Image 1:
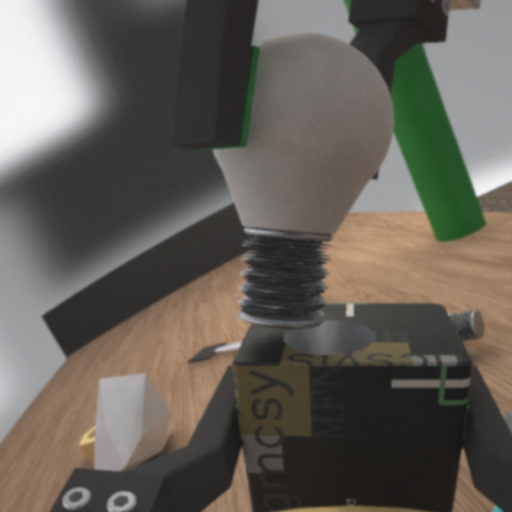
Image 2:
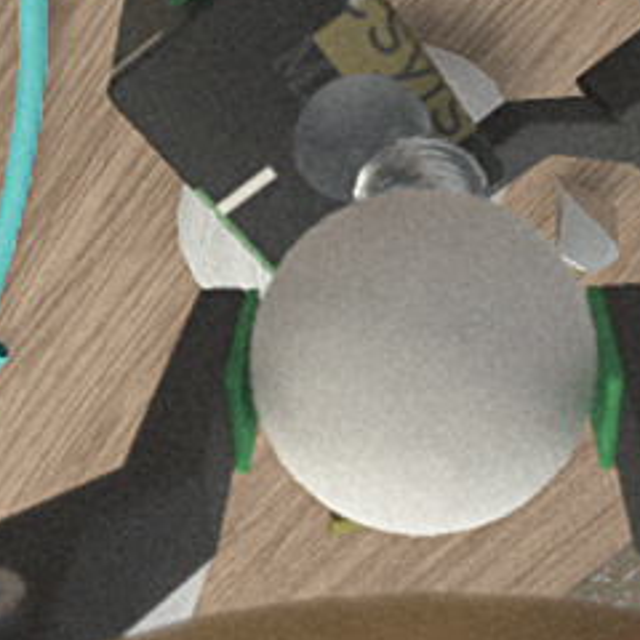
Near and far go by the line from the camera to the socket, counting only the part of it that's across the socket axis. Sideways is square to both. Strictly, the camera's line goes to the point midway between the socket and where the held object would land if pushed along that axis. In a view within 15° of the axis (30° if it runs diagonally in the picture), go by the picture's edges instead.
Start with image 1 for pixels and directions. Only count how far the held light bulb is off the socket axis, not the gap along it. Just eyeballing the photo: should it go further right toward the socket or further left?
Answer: It should go further right.
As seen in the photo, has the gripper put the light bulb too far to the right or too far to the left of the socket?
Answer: It has put it too far to the left.
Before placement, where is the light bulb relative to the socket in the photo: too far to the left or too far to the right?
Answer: It's too far to the left.
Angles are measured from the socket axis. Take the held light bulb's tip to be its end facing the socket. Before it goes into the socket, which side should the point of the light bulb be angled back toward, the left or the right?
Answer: It should be angled back toward the right.
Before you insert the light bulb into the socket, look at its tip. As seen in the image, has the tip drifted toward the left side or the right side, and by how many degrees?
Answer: The left side, 7.4 degrees
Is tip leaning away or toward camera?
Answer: toward
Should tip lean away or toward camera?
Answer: away
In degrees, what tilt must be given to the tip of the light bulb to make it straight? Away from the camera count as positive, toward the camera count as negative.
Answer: +8.9°
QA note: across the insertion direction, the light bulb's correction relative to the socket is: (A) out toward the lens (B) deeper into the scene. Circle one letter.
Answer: B
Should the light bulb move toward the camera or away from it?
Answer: away
